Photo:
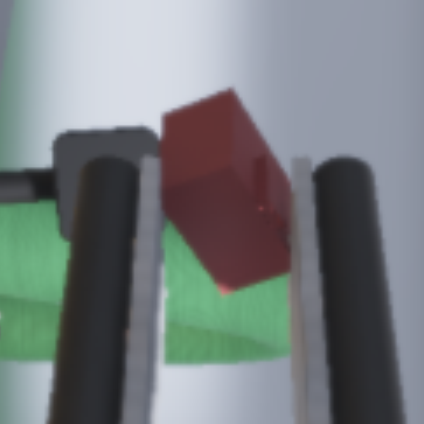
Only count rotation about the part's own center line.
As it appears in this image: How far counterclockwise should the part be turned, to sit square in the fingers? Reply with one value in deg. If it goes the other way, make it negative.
-26.0

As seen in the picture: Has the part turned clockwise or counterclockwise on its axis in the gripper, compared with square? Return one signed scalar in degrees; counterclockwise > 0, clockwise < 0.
26.0

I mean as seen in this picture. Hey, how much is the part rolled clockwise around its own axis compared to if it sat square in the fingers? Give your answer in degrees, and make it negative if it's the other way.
-26.0

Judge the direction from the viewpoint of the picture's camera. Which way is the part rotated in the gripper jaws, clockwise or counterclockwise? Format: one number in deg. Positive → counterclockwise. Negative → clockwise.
26.0
